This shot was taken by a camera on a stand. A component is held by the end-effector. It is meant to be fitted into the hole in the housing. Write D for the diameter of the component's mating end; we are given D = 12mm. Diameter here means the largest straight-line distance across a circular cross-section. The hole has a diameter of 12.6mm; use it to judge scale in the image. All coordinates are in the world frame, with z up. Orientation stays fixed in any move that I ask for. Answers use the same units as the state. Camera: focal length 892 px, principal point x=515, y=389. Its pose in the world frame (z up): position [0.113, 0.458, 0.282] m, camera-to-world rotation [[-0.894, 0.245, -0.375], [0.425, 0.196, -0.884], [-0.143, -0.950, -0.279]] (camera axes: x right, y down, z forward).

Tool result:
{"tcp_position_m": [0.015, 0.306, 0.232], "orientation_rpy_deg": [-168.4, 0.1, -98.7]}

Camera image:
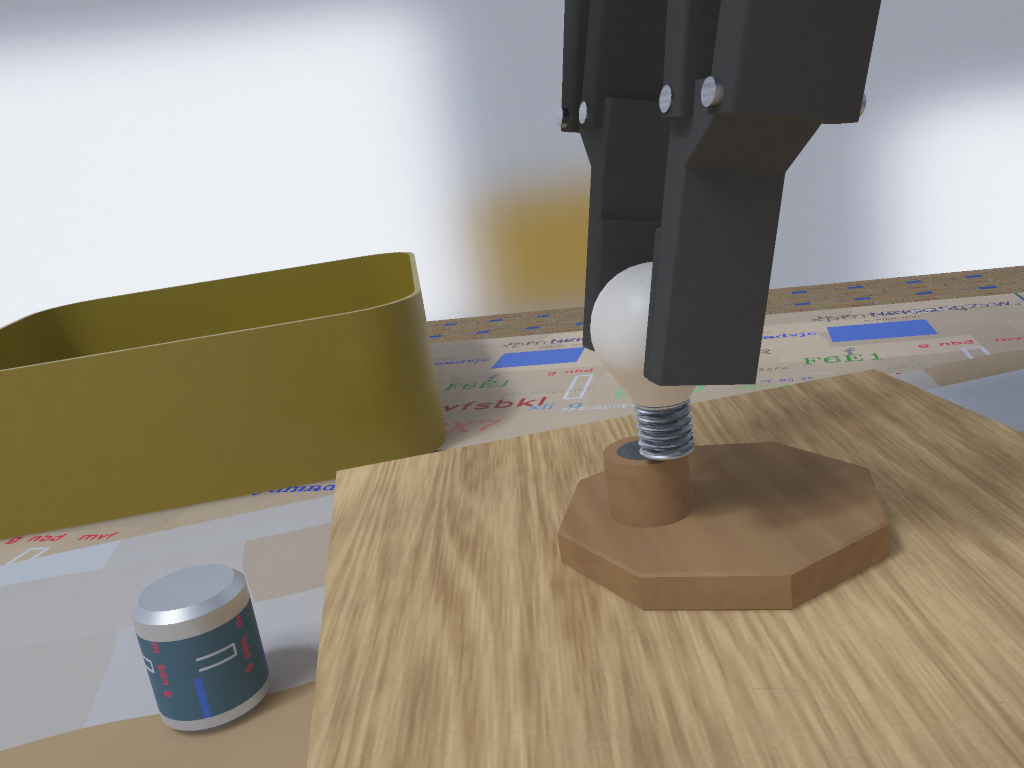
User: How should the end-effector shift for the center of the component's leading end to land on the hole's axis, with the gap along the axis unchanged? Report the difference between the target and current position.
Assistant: [0.000, -0.009, 0.000]
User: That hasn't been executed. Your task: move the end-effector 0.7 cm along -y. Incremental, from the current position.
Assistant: [0.000, -0.007, 0.000]
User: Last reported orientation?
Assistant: [-168.4, 0.1, -98.7]
